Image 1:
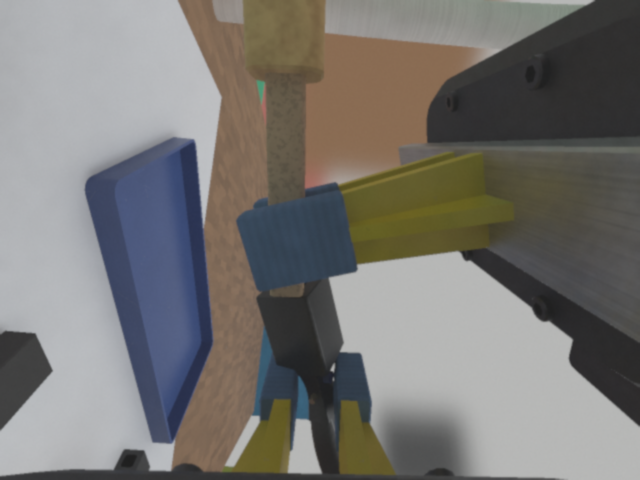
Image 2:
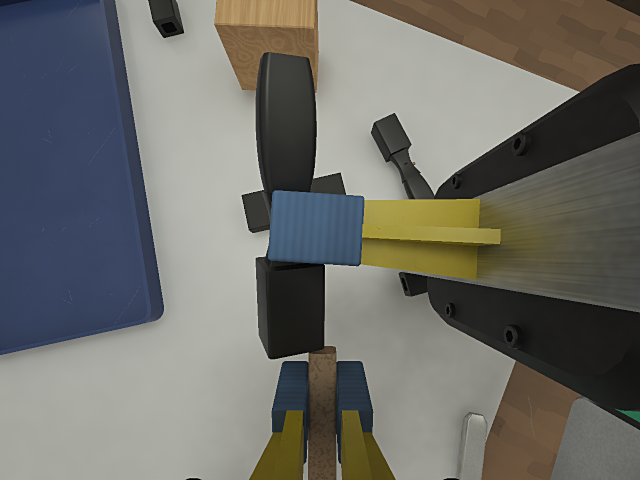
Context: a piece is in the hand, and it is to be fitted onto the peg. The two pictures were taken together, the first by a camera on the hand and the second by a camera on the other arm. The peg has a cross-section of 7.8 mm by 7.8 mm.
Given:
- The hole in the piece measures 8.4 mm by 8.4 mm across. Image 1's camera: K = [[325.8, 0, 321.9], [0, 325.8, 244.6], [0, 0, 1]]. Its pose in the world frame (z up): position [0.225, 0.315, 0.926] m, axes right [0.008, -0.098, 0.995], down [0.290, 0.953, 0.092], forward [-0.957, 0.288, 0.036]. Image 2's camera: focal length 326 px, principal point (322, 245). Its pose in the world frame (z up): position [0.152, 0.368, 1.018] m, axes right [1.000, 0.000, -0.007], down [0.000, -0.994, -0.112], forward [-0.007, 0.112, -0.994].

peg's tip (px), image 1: (287, 289)
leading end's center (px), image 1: (292, 283)
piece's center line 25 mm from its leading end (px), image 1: (313, 360)
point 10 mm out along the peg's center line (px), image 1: (287, 326)
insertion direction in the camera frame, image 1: [0.03, -0.96, -0.29]
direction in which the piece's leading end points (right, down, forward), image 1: [-0.22, -0.93, -0.28]
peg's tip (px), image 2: (322, 349)
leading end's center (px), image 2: (290, 341)
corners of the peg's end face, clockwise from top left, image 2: (309, 346), (335, 346), (336, 353), (308, 353)
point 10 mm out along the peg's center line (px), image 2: (322, 314)
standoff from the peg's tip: 2 mm
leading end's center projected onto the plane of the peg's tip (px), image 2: (290, 350)
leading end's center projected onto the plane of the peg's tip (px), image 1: (292, 275)
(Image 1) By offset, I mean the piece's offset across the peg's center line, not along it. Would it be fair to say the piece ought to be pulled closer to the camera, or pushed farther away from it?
pulled
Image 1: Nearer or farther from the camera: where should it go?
nearer
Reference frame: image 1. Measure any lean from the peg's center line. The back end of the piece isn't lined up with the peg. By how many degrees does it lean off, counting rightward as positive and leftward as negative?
+14°
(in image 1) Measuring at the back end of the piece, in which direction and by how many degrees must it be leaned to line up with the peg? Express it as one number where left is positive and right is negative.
+14°
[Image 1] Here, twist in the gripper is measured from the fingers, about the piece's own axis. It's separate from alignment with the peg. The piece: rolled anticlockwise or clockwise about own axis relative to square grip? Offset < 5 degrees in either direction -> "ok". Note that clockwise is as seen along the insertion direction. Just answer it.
anticlockwise
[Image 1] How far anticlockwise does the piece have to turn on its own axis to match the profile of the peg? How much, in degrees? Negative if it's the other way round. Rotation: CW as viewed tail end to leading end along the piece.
-22
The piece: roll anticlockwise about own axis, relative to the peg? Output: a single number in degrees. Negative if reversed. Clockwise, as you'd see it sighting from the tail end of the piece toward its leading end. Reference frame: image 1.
22
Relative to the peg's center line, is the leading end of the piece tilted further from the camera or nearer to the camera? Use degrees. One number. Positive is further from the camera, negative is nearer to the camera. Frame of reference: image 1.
1
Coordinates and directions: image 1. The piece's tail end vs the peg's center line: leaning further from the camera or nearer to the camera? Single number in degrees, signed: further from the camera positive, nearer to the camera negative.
-1
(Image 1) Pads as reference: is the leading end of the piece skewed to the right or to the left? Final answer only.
left
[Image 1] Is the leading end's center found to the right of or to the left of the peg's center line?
right
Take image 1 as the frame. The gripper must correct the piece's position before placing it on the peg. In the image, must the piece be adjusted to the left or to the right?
To the left
